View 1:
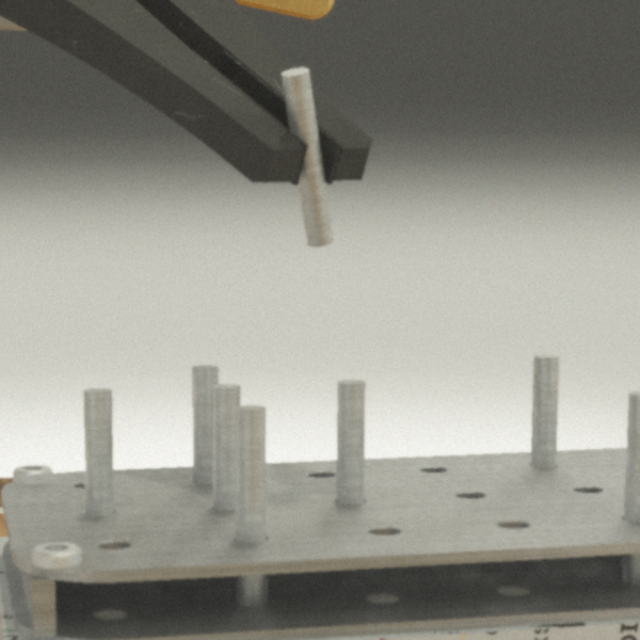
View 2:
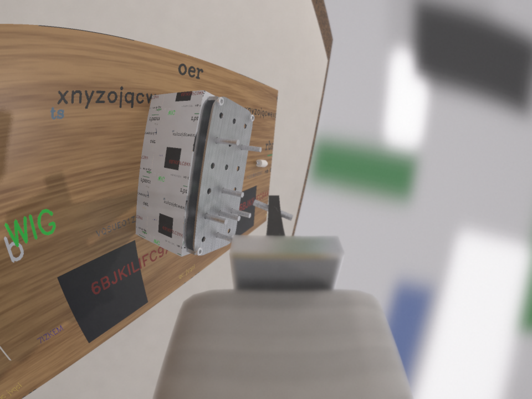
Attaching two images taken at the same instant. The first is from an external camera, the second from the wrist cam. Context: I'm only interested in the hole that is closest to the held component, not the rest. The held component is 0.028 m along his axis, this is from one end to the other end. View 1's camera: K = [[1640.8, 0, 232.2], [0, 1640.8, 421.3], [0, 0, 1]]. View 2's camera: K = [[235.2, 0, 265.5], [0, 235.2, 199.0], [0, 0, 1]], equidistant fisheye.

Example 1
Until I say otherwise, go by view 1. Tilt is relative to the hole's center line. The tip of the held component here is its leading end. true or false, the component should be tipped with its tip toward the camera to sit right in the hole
true
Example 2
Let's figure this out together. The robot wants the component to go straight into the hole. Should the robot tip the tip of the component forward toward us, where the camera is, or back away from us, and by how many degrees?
Forward toward us, 15.9 degrees.
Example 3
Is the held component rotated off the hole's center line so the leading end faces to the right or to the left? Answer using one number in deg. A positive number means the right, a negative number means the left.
8.3
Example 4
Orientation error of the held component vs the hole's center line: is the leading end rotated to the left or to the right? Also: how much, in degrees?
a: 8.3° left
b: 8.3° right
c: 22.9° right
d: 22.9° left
b
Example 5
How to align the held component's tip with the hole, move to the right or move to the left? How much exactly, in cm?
0.03 cm right
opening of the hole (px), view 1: [321, 474]
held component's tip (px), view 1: [320, 242]
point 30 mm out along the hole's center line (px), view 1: [322, 292]
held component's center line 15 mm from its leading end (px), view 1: [307, 152]
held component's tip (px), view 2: [254, 202]
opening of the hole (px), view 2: [209, 191]
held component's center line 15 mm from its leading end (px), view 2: [274, 210]
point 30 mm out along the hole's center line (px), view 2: [243, 199]
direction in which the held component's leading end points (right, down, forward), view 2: [-0.92, -0.38, 0.12]
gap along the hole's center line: 3.81 cm
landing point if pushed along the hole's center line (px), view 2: [209, 191]
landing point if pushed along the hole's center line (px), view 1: [319, 475]
